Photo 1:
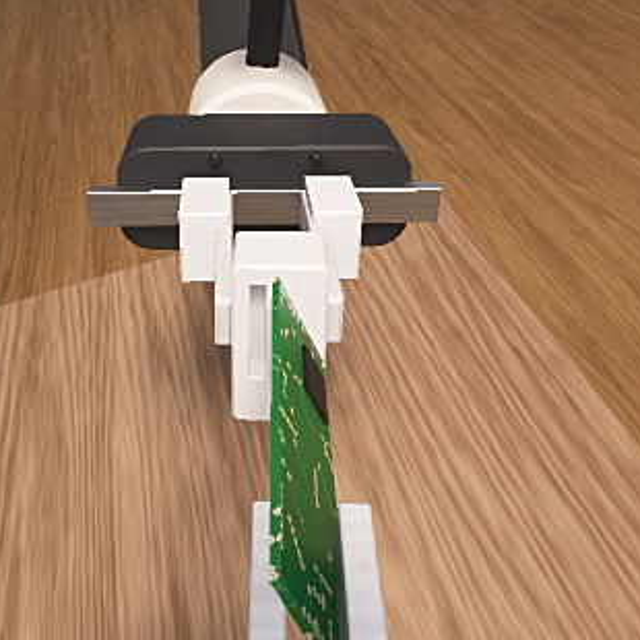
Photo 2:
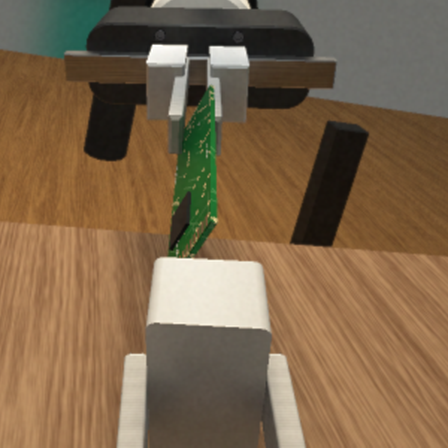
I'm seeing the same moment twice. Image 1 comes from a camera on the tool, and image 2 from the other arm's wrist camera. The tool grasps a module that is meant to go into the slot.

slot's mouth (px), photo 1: (257, 332)
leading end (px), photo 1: (298, 320)
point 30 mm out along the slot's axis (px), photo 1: (253, 429)
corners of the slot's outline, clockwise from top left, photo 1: (249, 285), (266, 285), (264, 377), (249, 377)
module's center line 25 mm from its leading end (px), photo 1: (302, 402)
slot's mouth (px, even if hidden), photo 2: (229, 319)
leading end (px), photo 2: (189, 258)
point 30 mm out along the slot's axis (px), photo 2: (225, 225)
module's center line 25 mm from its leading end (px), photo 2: (192, 189)
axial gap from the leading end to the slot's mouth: 7.8 mm
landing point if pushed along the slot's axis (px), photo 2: (188, 286)
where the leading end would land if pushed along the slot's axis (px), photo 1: (297, 299)

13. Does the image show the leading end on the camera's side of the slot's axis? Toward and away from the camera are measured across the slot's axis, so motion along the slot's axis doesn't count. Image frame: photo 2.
yes

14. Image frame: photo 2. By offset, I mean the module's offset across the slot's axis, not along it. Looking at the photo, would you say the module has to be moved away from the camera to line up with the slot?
Yes

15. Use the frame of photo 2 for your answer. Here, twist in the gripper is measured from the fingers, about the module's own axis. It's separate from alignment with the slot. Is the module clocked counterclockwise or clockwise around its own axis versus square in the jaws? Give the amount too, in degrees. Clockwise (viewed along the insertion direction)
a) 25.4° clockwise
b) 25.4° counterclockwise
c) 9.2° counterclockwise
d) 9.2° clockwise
b

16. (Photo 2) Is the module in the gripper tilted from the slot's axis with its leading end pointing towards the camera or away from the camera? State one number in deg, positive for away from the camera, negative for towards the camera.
0.0

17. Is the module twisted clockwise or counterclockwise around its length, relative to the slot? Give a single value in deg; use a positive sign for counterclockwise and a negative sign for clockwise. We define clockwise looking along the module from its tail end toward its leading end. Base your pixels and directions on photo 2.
25.4
